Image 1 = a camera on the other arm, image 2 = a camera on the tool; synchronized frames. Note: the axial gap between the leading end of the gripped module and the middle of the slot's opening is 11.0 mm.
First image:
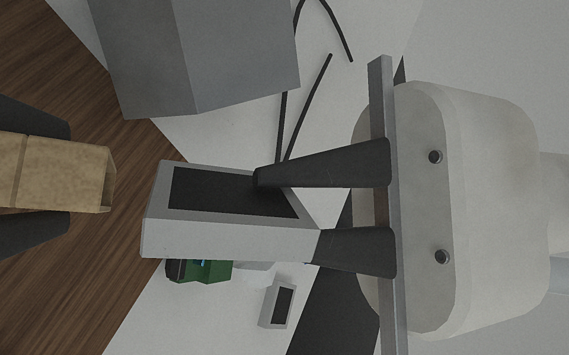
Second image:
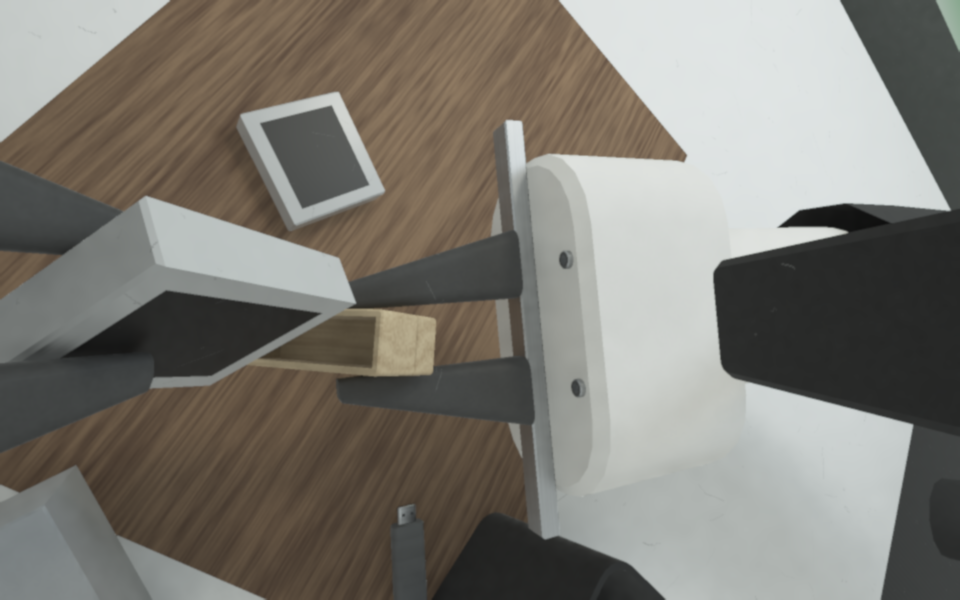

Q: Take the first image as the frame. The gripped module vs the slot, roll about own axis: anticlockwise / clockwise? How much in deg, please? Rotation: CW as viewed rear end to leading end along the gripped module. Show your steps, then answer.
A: Across its leading end, its midline runs from (149, 213) to (152, 184)
Matched to the slot, that would run from (149, 215) to (153, 183)
So it's rolled about 28° anticlockwise
=> anticlockwise, 28 degrees
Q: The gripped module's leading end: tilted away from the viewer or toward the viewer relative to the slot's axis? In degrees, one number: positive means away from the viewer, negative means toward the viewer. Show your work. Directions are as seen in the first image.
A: If it were straight, the gripped module would be seen about 93° from end-on
It's seen about 86° from end-on
Its rear end leans 93 - 86 = 7° toward the viewer, so its leading end points away from the viewer
=> 7
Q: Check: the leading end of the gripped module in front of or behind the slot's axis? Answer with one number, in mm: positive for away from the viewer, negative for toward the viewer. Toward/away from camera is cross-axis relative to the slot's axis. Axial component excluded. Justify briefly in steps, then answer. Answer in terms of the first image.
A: The first image: leading end at (151, 199), slot at (109, 186)
The second image: leading end at (274, 324), slot at (303, 338)
Let g be the gap along the axis, d the offset away from the first image's camera, and s the offset downward in the first image
s ≈ 2.6 mm
In the first image it looks 10.8 mm out along the axis: 1.0 g + 0.06 d = 10.8
In the second image it looks 6.3 mm out along the axis: 0.7 g + 0.71 d + 0.04 s = 6.3
Solving: g = 10.9 mm, d = -2.0 mm
=> -2.0
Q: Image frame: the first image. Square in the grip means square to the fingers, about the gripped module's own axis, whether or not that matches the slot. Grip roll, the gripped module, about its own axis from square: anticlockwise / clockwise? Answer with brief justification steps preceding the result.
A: Across its leading end, its midline runs from (149, 213) to (152, 184)
Square in the fingers, that would run from (149, 215) to (153, 183)
So it's rolled about 27° anticlockwise
=> anticlockwise
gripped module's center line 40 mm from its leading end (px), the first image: (281, 210)
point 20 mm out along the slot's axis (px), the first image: (183, 193)
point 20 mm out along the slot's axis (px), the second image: (231, 333)
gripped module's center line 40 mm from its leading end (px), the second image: (84, 305)
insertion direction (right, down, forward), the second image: [0.44, 0.12, 0.89]
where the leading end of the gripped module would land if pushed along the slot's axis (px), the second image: (310, 327)
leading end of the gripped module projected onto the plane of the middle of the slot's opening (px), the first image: (108, 195)
